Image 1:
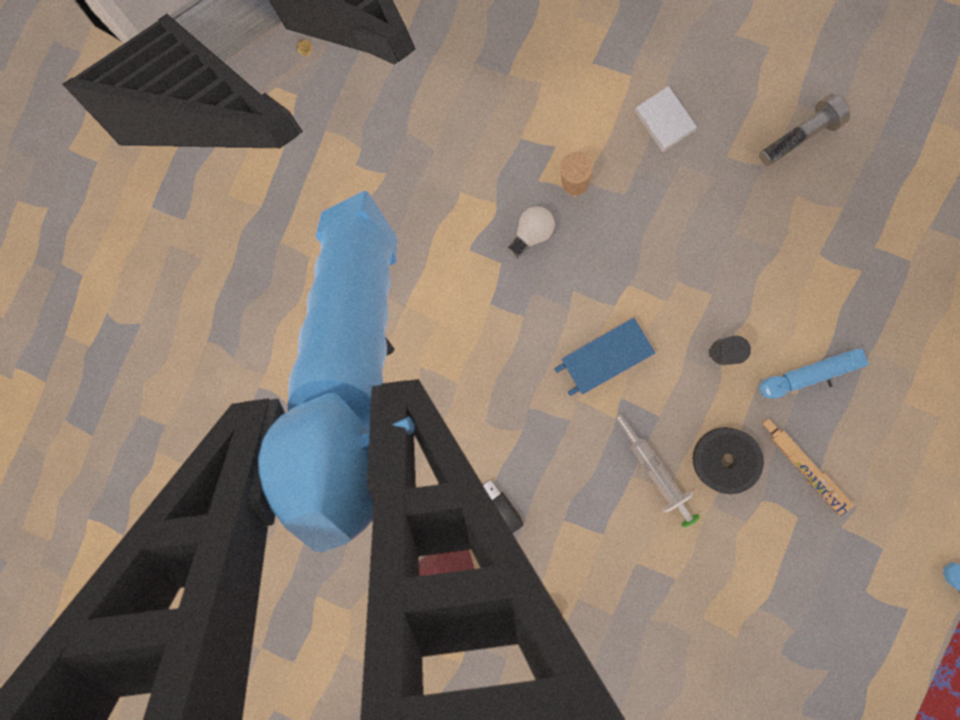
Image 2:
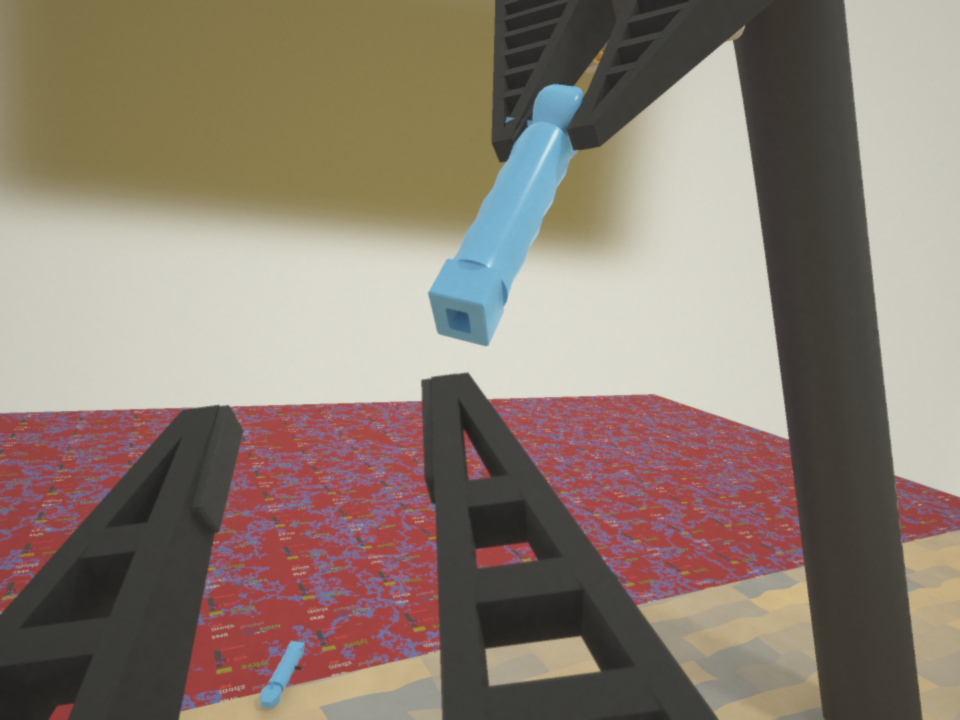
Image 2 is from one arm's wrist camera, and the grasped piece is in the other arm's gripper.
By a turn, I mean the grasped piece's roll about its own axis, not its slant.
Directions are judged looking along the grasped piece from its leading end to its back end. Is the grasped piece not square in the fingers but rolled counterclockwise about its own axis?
no
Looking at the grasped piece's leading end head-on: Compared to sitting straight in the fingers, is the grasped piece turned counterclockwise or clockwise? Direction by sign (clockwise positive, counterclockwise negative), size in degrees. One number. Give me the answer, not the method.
20
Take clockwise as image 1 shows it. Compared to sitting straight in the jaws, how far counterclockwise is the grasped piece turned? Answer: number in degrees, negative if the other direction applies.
20
